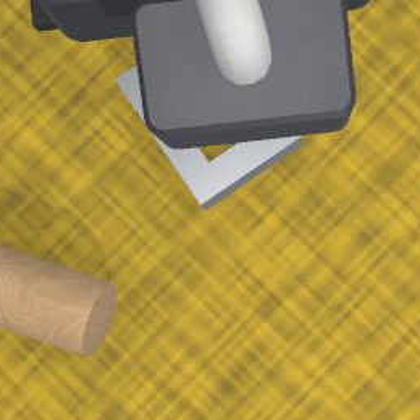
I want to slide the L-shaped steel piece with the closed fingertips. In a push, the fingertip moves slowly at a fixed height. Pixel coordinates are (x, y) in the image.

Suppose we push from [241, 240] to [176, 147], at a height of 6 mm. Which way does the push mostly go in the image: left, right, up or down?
up

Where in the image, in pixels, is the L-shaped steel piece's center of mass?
[204, 143]

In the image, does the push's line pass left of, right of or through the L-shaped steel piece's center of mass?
Left of it

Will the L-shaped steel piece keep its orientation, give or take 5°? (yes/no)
no
